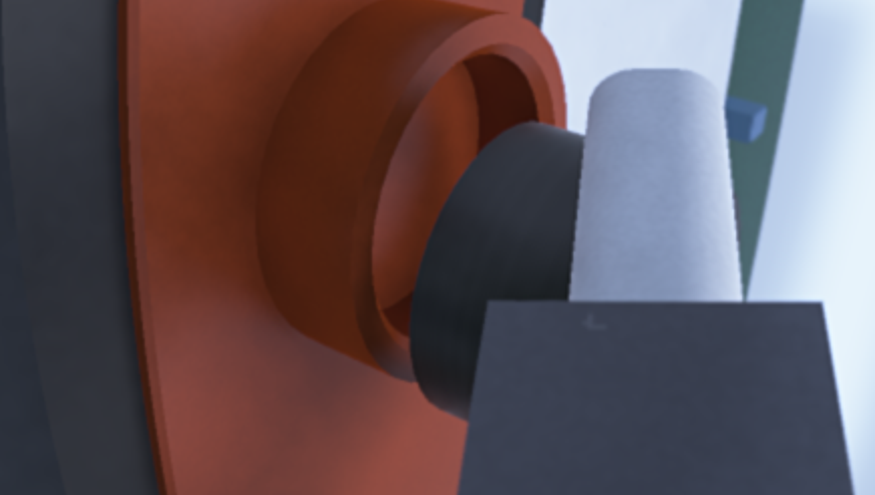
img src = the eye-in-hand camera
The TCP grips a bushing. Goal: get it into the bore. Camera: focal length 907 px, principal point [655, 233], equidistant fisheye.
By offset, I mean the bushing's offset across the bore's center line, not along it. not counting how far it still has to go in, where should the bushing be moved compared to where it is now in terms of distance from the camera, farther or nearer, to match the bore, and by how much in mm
farther, 2 mm
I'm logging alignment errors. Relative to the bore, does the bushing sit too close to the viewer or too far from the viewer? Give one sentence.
It sits too close to the viewer.
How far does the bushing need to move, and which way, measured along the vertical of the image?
7 mm toward the top
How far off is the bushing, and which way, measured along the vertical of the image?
7 mm toward the bottom
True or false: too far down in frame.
True
